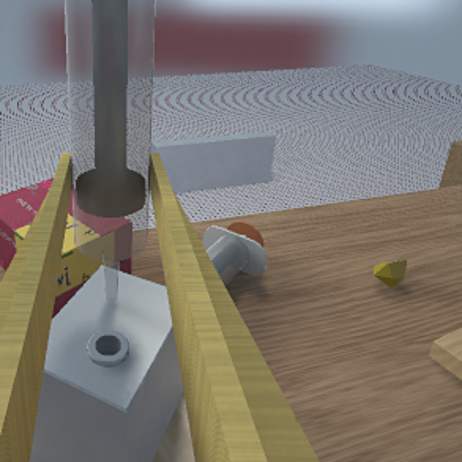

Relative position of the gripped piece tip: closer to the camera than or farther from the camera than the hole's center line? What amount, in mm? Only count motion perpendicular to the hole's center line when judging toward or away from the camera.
19 mm farther

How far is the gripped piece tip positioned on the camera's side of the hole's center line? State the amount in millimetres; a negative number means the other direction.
-19

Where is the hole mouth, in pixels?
(108, 345)

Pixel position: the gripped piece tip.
(111, 296)

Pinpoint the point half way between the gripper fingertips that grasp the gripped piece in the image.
(110, 164)

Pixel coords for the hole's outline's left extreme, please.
(95, 345)

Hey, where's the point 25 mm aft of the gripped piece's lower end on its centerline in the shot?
(111, 229)

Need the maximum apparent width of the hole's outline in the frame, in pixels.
26

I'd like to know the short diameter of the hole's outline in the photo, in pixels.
21

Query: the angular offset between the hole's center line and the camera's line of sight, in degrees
44

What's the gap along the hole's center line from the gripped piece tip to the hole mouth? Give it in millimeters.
0 mm

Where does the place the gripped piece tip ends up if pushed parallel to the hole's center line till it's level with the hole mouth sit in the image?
(111, 297)

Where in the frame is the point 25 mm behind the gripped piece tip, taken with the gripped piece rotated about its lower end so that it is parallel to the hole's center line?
(111, 229)

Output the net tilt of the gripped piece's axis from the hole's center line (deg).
0
